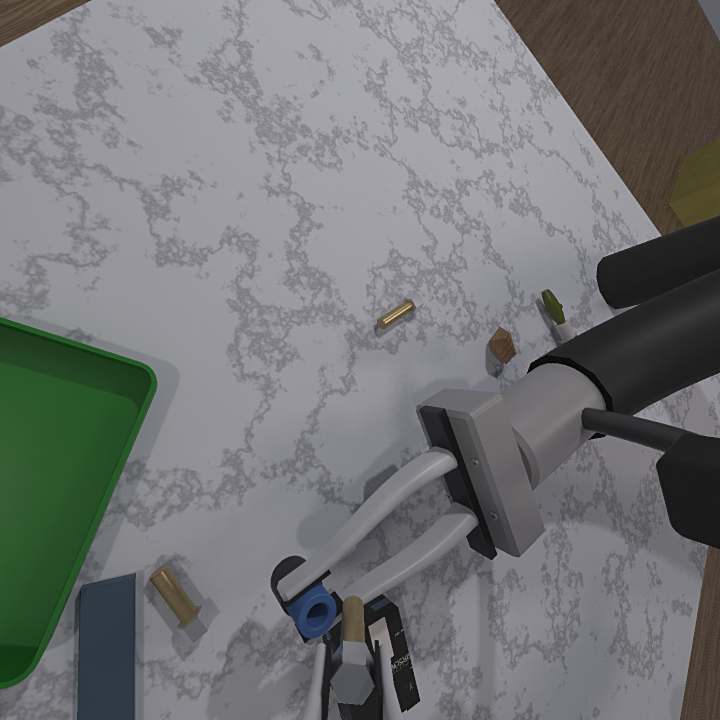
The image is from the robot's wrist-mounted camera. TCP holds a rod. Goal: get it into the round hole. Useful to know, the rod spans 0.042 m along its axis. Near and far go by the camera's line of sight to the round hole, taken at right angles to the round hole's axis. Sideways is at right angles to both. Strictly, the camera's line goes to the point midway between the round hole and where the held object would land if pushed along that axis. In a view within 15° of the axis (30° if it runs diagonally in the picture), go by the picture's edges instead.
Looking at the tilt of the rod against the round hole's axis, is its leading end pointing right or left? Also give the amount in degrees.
23.6° right

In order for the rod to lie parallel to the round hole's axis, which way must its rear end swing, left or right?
right

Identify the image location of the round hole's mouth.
[318, 616]

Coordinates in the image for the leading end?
[353, 605]

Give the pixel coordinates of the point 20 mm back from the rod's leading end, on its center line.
[352, 637]

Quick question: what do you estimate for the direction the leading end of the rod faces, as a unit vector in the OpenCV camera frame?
[-0.01, 0.02, 1.00]

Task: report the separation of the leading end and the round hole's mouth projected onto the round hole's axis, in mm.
2.3

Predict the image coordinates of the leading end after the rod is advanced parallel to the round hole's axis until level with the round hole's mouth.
[350, 603]

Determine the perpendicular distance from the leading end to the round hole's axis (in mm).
16.3
